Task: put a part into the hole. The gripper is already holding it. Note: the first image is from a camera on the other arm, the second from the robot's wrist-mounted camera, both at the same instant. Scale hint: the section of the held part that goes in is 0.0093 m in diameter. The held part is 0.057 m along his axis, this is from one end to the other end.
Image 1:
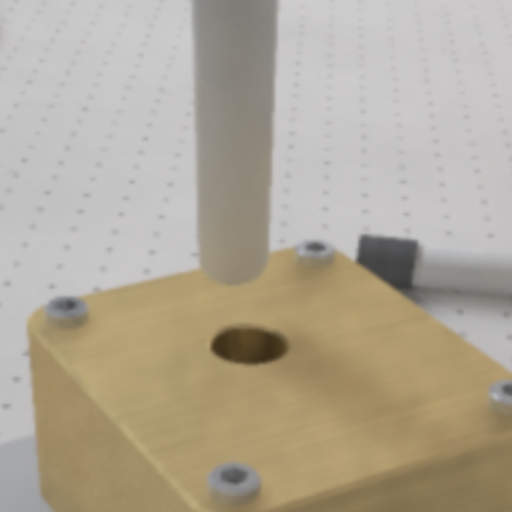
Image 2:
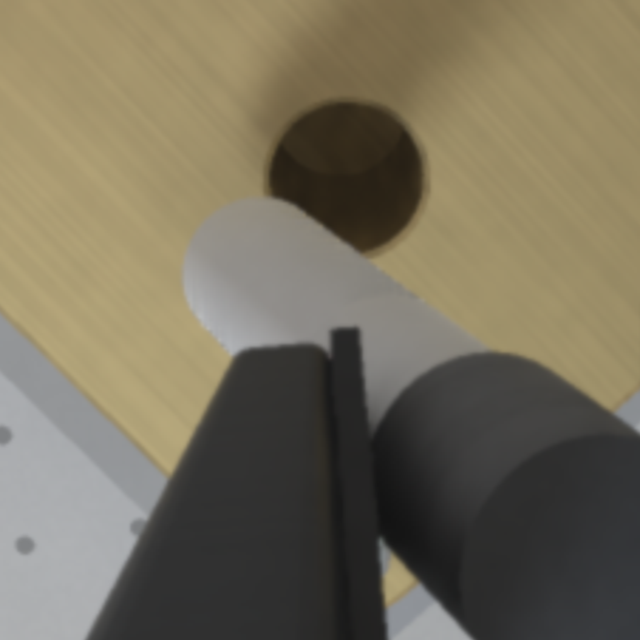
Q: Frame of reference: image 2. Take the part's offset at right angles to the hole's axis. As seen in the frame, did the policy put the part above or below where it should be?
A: Below
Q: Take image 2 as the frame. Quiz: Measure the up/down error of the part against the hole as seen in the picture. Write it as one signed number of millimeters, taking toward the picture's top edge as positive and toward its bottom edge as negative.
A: -4 mm
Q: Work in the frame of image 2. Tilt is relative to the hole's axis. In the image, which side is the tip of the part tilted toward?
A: Left
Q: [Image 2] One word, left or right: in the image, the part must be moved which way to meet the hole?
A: right
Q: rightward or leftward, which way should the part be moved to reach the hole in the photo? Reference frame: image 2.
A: rightward
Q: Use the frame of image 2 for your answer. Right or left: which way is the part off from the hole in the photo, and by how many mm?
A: Left, 6 mm
